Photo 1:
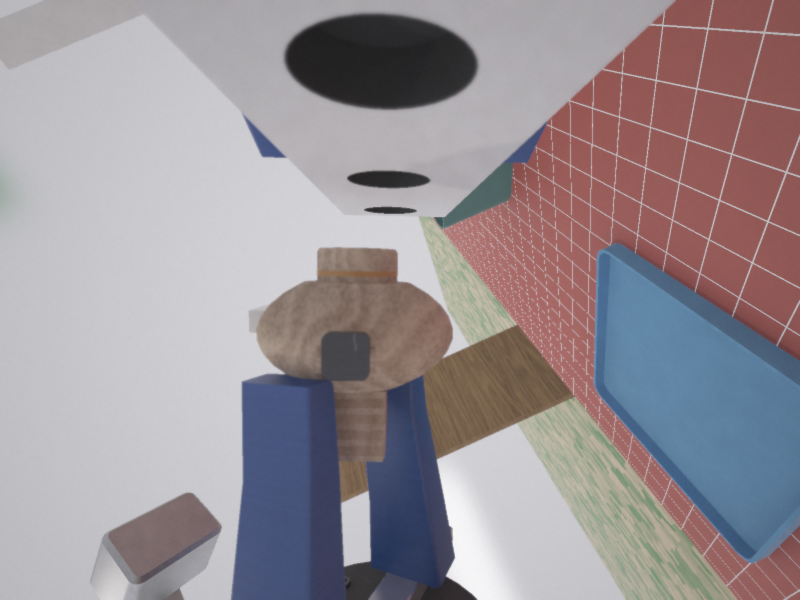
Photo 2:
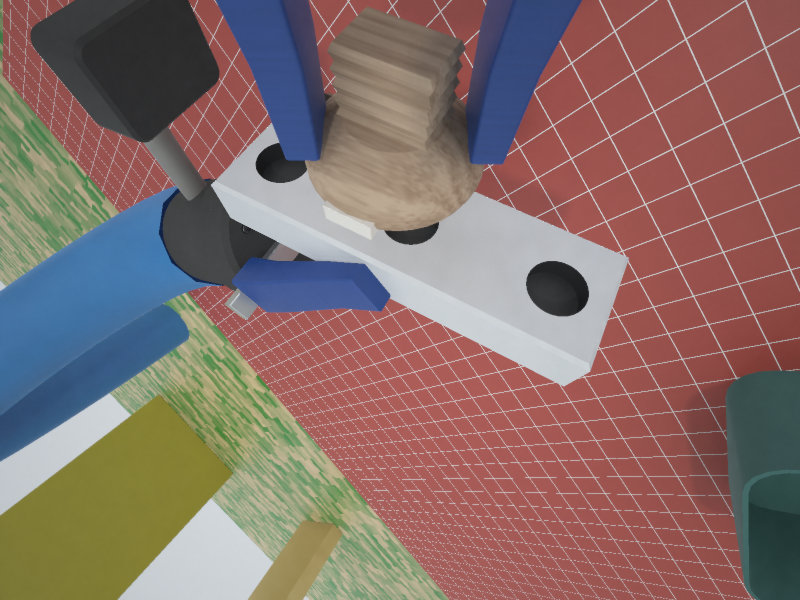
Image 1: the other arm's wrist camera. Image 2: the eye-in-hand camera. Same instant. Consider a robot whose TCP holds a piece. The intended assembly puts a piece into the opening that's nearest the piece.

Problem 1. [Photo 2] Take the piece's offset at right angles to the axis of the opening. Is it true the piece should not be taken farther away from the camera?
No

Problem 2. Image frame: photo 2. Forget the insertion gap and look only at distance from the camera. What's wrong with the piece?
Too close to the camera.

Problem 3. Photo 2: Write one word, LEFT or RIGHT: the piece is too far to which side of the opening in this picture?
LEFT

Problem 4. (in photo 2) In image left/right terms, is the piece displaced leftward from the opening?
Yes

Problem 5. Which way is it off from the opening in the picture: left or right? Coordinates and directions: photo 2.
Left
